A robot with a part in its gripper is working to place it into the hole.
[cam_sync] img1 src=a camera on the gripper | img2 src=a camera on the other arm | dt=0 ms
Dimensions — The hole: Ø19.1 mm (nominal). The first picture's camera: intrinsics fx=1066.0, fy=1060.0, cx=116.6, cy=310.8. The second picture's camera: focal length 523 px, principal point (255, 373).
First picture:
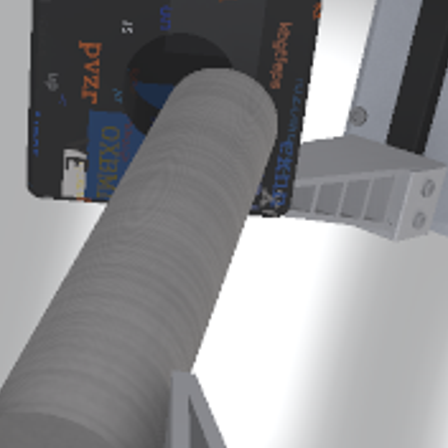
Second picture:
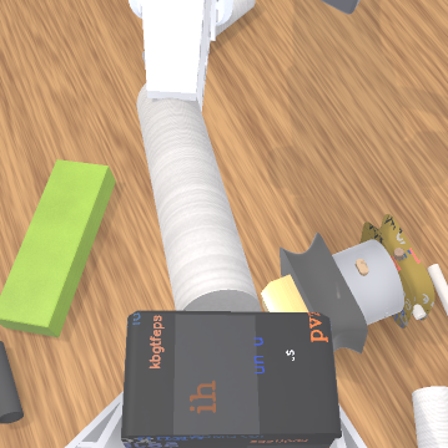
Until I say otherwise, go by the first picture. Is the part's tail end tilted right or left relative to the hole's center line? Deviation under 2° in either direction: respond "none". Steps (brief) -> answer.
Leading end at (220, 121)
50 mm back along its center line: (141, 293)
If it were straight, that would be at (234, 245)
The difference has a component of 97.2 px left
At about 8.16 px/mm, that's 97.2 / 8.16 = 11.9 mm
Its tail end leans asin(11.9 / 50) = 14° that way, so its leading end points right
=> Left
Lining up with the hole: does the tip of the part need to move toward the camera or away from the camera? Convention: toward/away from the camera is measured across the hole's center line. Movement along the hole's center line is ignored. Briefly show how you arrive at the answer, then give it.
The first picture: leading end at (220, 121), hole at (179, 91)
The second picture: leading end at (220, 318), hole at (232, 351)
Let g be the gap along the axis, d the offset away from the first picture's camera, and s the offset to the right in the first picture
s ≈ 6.4 mm
In the first picture it looks 4.9 mm out along the axis: 0.27 g + 0.96 d - 0.06 s = 4.9
In the second picture it looks 7.4 mm out along the axis: 0.92 g + 0.09 d + 0.38 s = 7.4
Solving: g = 5.0 mm, d = 4.1 mm
=> Toward
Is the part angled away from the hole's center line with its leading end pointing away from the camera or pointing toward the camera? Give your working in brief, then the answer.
Leading end at (220, 121)
50 mm back along its center line: (141, 293)
If it were straight, that would be at (234, 245)
The difference has a component of 48.2 px away from the camera
At about 7.35 px/mm, that's 48.2 / 7.35 = 6.6 mm
Its tail end leans asin(6.6 / 50) = 8° that way, so its leading end points toward the camera
=> Toward
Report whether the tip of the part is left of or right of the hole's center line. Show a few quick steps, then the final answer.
Leading end at (220, 121), hole at (179, 91)
Gap along the axis ≈ 4.9 mm
Pushed straight in, it lands at (219, 112)
Its miss has a component of 38.9 px right
Scale that way ≈ 6.08 px/mm
Offset = 38.9 / 6.08 = 6.4 mm
=> Right
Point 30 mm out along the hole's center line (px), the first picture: (179, 149)
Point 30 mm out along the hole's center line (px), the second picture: (230, 241)
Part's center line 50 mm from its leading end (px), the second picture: (185, 176)
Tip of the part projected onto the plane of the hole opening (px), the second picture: (220, 338)
